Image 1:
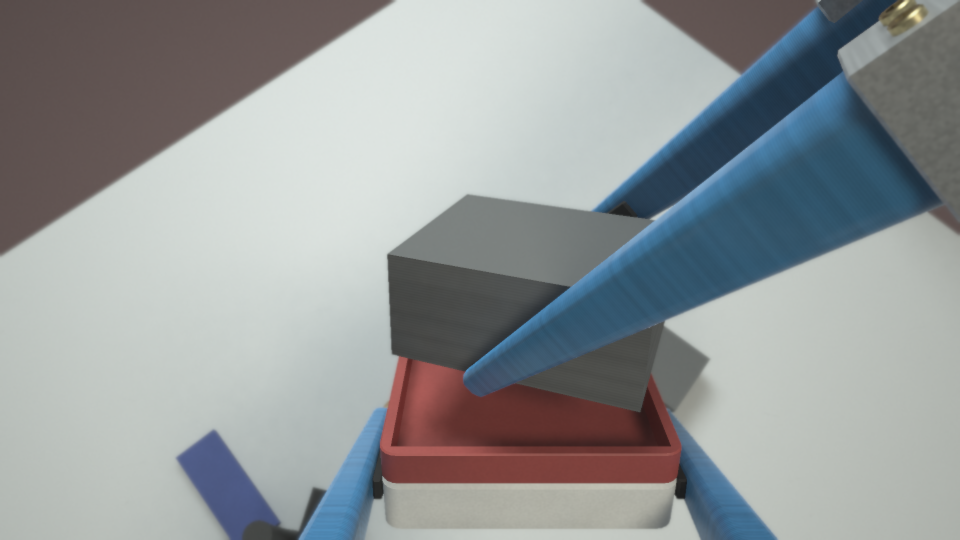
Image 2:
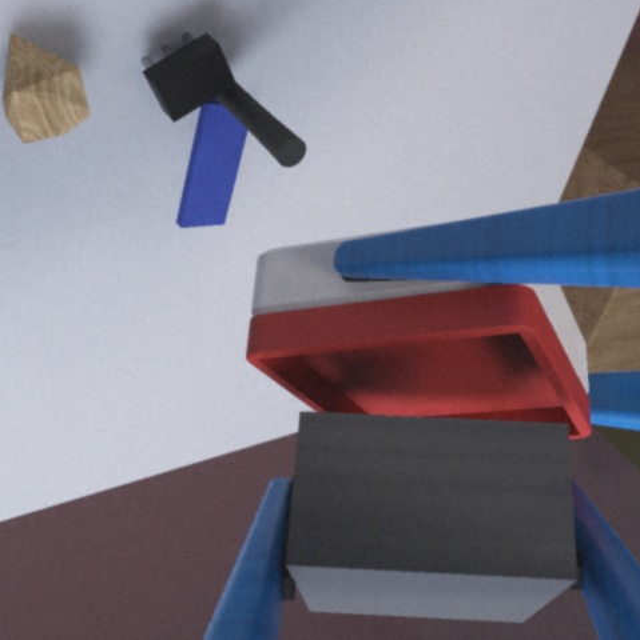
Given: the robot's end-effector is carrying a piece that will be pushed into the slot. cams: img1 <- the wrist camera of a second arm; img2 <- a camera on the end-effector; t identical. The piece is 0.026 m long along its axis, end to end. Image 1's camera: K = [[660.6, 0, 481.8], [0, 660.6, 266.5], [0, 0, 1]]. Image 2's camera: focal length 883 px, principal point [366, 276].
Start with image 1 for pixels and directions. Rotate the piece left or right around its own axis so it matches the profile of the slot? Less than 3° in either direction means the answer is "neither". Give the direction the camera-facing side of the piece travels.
Right
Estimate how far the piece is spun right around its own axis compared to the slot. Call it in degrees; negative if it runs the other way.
-21
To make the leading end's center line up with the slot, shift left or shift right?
Left
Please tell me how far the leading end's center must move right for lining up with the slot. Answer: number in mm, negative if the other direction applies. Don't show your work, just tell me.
-3.1
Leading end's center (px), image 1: [537, 333]
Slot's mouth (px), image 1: [524, 381]
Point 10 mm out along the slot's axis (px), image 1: [525, 349]
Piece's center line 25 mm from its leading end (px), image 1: [543, 242]
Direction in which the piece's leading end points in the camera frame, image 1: [-0.02, 0.91, 0.41]
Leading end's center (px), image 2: [425, 463]
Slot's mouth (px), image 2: [433, 400]
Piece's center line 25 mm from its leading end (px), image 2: [422, 591]
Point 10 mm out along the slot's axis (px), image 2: [432, 446]
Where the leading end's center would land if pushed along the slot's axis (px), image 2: [426, 396]
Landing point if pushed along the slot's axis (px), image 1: [536, 380]
